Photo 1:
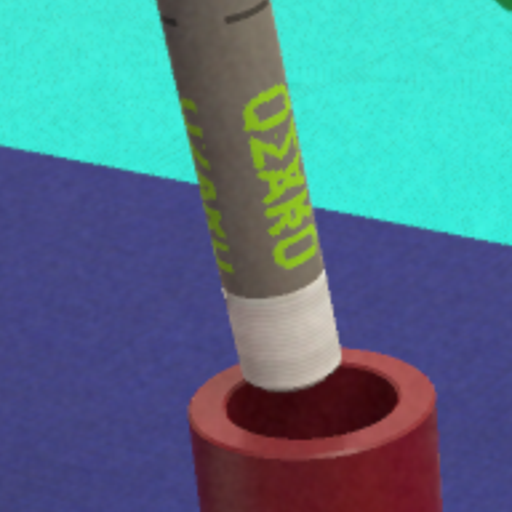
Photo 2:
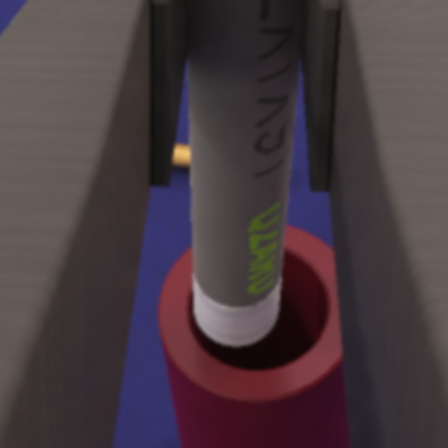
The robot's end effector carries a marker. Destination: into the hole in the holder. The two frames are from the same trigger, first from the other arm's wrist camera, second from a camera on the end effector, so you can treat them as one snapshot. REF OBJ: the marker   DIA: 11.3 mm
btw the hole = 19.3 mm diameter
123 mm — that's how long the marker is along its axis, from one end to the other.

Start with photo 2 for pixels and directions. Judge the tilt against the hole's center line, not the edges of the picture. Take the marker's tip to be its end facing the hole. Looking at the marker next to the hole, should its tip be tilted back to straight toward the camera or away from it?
Its tip should be tilted back toward the camera.

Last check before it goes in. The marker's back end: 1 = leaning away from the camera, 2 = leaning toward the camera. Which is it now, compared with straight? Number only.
2

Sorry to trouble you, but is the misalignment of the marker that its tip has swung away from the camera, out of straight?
Yes

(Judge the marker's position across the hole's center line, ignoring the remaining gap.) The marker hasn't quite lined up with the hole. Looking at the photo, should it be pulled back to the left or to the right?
It should be pulled back to the right.

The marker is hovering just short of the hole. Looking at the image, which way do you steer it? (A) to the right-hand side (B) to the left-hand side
A

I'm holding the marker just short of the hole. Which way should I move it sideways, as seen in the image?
Right.

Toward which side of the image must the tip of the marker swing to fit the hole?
Right

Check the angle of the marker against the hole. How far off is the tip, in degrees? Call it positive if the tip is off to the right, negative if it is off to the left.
-3°

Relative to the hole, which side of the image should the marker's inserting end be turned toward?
Right

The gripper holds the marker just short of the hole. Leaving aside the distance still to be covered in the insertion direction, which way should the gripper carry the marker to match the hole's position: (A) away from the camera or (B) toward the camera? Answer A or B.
A

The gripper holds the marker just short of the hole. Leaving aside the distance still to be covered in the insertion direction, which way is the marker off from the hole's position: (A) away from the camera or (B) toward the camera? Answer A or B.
B

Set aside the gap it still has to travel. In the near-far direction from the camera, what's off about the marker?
It's too near the camera.
